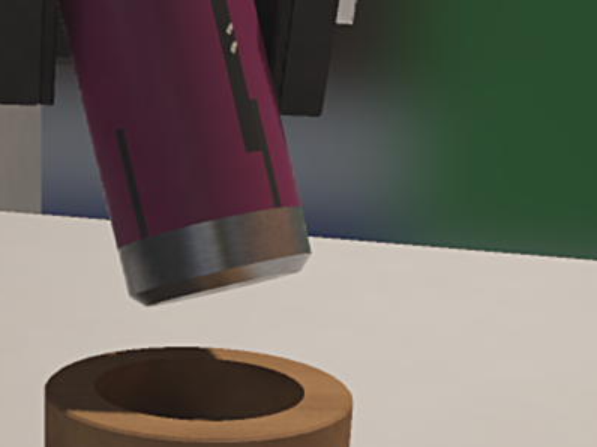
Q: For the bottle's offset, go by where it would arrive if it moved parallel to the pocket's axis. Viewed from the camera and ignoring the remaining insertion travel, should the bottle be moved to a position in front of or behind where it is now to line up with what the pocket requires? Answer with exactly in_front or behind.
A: in_front

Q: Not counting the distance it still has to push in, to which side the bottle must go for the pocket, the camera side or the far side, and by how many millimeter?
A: To the camera side, 4 mm.

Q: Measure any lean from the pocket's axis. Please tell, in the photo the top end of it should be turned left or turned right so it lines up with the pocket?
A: right

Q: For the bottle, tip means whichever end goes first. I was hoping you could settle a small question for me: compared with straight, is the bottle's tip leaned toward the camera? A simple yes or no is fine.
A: Yes

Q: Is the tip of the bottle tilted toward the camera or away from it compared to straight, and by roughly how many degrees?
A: Toward the camera, 14°

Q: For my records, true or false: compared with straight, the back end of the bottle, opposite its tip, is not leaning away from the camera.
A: False

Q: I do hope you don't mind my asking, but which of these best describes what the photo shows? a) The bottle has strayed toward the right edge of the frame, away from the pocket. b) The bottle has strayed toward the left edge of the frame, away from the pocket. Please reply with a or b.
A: a
